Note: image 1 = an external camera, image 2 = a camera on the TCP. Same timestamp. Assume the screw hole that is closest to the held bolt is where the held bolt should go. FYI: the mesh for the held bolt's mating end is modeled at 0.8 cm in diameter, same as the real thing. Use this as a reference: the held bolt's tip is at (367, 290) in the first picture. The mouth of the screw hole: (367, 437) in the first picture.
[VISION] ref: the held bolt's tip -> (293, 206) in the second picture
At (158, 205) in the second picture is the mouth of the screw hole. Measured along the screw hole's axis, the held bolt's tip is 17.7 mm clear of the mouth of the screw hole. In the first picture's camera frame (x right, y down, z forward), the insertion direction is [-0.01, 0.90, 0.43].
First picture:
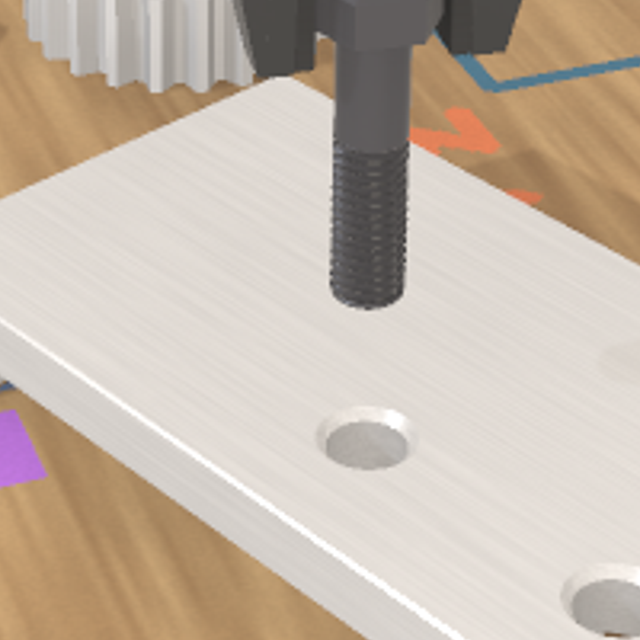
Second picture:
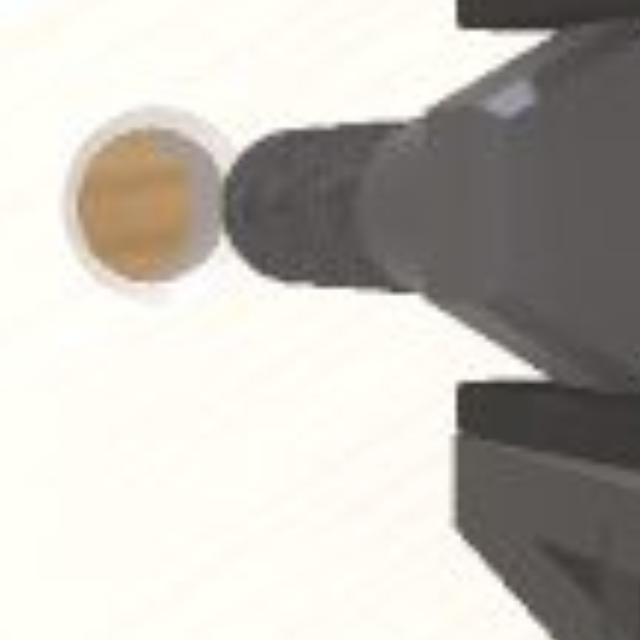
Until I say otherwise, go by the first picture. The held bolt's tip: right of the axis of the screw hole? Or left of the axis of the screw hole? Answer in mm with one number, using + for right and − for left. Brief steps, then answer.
Tip at (367, 290), screw hole at (367, 437)
Gap along the axis ≈ 17.7 mm
Pushed straight in, it lands at (363, 428)
Its miss has a component of 3.8 px left
Scale that way ≈ 9.35 px/mm
Offset = 3.8 / 9.35 = 0.4 mm
Final answer: -0.4

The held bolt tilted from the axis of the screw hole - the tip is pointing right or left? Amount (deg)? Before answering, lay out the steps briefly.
Tip at (367, 290)
30 mm back along its center line: (373, 38)
If it were straight, that would be at (373, 38)
The difference has a component of 0.0 px right
At about 10.02 px/mm, that's 0.0 / 10.02 = 0.0 mm
Its rear end leans asin(0.0 / 30) = 0° that way
Final answer: 0°

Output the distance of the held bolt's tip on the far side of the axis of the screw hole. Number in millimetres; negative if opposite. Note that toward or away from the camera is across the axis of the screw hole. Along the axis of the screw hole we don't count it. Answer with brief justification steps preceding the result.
The first picture: tip at (367, 290), screw hole at (367, 437)
The second picture: tip at (293, 206), screw hole at (158, 205)
Let g be the gap along the axis, d the offset away from the first picture's camera, and s the offset to the right in the first picture
s ≈ -0.4 mm
In the first picture it looks 15.1 mm out along the axis: 0.8 g + 0.6 d = 15.1
In the second picture it looks 6.7 mm out along the axis: 0.29 g + 0.92 d - 0.26 s = 6.7
Solving: g = 17.7 mm, d = 1.6 mm
Final answer: 1.6
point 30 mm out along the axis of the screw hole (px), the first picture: (373, 197)
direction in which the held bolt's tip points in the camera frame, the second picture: [-0.24, 0.00, 0.97]
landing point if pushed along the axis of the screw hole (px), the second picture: (186, 206)
